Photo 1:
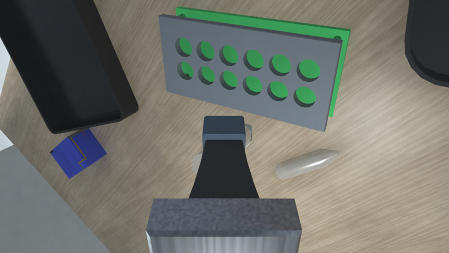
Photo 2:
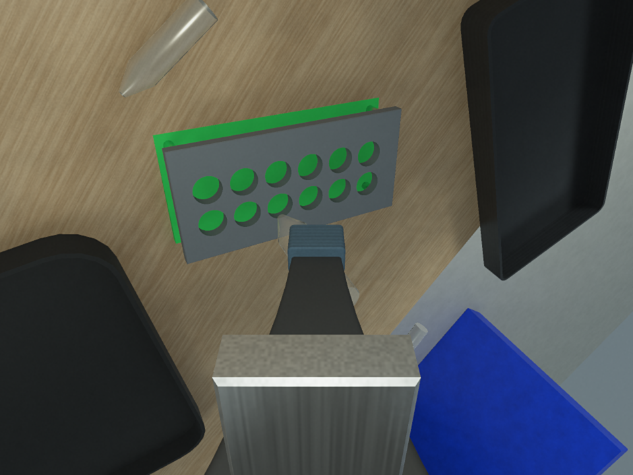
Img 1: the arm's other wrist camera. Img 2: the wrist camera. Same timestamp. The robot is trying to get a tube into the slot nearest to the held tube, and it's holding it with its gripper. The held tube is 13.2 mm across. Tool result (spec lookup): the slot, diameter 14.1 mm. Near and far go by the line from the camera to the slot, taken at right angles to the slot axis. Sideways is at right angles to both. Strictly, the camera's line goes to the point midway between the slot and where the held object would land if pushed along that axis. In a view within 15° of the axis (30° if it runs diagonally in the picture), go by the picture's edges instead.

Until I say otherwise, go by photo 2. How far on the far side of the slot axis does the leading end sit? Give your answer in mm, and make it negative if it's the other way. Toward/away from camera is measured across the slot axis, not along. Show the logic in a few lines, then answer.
Photo 2: leading end at (281, 217), slot at (244, 182)
Photo 1: leading end at (249, 127), slot at (277, 91)
Let g be the gap along the axis, d the offset away from photo 2's camera, and s the offset to the right in photo 2
s ≈ 1.5 mm
In photo 2 it looks 20.1 mm out along the axis: 0.51 g + 0.86 d - 0.01 s = 20.1
In photo 1 it looks 24.6 mm out along the axis: 0.53 g - 0.37 d + 0.76 s = 24.6
Solving: g = 42.9 mm, d = -2.0 mm
Answer: -2.0
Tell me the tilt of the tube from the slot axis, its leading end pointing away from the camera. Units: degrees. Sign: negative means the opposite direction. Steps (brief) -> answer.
If it were straight, the tube would be seen about 37° from end-on
It's seen about 44° from end-on
Its rear end leans 44 - 37 = 7° away from the camera, so its leading end points toward the camera
Answer: -7
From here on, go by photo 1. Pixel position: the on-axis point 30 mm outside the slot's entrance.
(259, 112)
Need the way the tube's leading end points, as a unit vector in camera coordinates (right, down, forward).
[0.46, -0.35, 0.81]
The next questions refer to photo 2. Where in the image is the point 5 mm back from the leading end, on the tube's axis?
(286, 224)
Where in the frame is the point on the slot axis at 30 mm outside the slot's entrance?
(268, 209)
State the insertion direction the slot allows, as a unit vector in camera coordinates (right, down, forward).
[-0.47, -0.48, 0.74]
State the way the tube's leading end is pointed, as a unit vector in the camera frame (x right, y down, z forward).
[-0.46, -0.60, 0.65]
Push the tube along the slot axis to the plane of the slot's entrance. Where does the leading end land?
(243, 177)
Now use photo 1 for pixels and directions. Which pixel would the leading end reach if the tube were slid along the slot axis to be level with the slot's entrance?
(276, 95)
